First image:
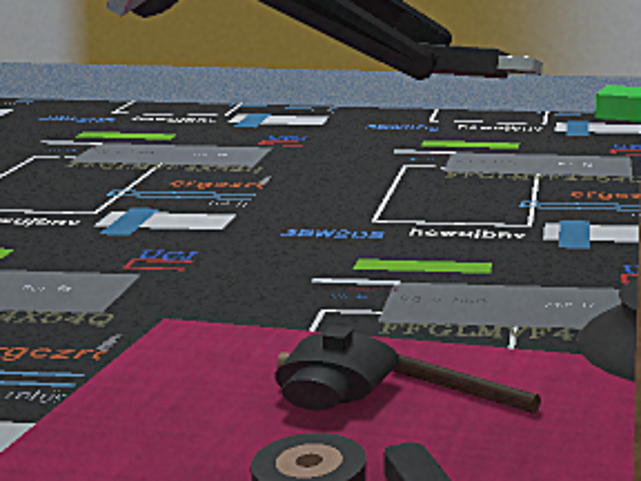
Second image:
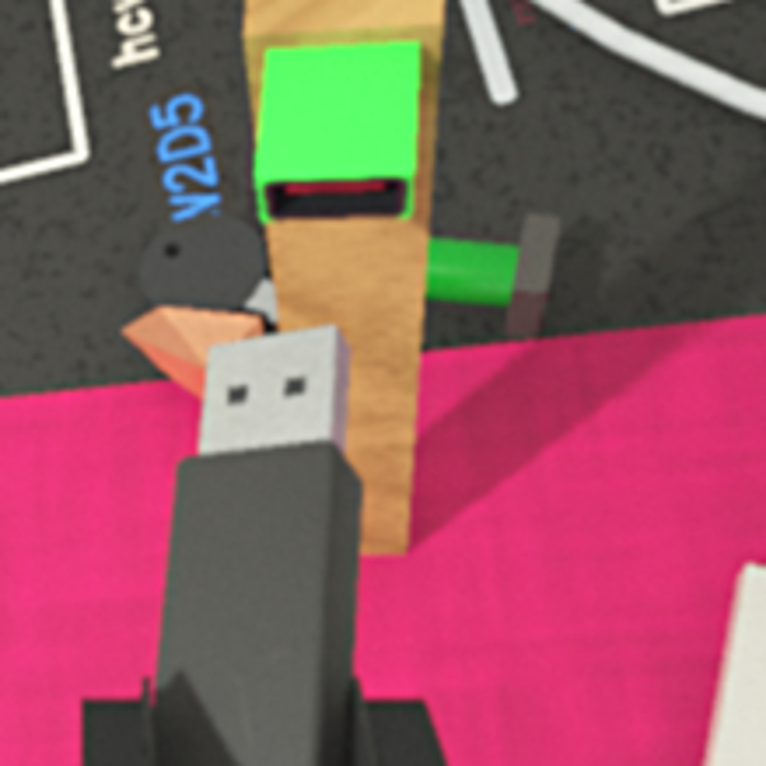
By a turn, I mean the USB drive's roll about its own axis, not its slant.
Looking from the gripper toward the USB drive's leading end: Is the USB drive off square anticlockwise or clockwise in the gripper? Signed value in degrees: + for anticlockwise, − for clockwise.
+28.6
